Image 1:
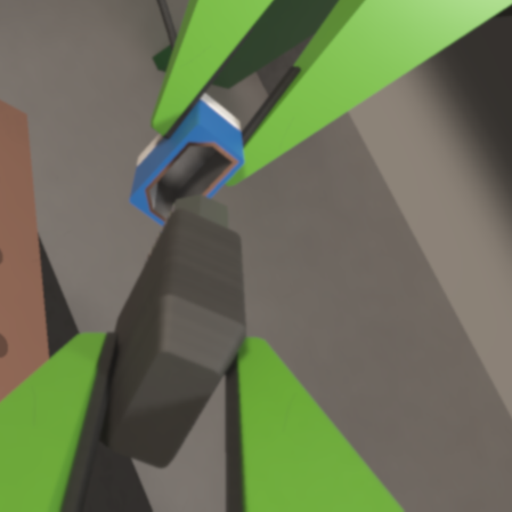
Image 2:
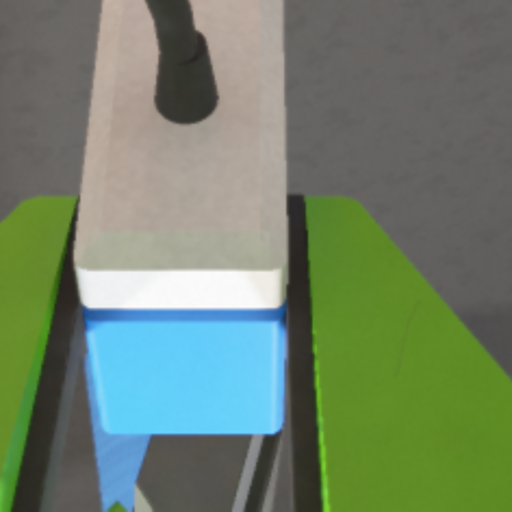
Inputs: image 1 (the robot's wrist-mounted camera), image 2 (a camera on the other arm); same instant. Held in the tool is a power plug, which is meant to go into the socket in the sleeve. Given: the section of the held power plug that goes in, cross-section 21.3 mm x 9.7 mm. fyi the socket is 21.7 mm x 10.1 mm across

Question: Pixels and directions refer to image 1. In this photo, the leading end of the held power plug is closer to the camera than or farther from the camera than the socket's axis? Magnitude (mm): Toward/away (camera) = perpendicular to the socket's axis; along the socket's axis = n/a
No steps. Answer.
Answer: farther, 0.1 mm

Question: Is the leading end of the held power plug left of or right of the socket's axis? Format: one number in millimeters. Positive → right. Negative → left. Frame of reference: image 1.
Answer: 0.0

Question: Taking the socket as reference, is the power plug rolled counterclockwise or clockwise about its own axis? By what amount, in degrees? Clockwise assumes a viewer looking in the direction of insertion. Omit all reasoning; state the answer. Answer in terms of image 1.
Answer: counterclockwise, 15°

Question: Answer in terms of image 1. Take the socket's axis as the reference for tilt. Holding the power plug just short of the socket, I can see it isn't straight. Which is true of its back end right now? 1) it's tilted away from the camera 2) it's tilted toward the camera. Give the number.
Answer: 2

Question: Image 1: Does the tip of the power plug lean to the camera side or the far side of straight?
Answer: It leans to the far side, by 4°.

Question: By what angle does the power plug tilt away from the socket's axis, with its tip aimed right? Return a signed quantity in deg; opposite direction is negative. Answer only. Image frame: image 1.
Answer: 1

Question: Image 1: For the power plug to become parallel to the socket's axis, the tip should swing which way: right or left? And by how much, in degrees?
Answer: left, 1°

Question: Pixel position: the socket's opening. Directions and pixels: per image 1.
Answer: (186, 181)

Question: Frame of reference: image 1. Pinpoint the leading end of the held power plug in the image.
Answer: (182, 239)

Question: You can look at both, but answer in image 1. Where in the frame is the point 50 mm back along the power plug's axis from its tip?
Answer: (163, 406)

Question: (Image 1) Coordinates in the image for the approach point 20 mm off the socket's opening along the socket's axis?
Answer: (183, 223)

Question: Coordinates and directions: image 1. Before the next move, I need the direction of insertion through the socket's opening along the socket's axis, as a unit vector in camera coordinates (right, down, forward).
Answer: [-0.03, -0.43, 0.90]

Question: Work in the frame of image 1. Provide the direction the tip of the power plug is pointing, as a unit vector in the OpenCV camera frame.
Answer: [-0.01, -0.36, 0.93]

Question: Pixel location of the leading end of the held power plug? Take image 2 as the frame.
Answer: (205, 424)

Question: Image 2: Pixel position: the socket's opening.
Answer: (196, 285)

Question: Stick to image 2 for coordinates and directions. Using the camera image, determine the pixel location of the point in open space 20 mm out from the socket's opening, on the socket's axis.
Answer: (202, 395)

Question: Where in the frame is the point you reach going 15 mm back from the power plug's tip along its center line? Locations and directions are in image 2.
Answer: (199, 495)

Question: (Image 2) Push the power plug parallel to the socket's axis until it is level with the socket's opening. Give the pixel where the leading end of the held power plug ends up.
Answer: (197, 284)

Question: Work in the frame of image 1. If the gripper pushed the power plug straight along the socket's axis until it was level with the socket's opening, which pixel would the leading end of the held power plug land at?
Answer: (186, 181)
